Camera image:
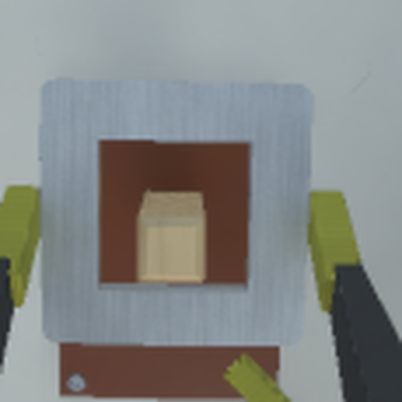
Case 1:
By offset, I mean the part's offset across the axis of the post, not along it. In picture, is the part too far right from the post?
Yes

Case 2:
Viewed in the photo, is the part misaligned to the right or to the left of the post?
Right

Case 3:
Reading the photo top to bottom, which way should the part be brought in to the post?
Toward the bottom

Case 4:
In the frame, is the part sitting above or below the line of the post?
Above
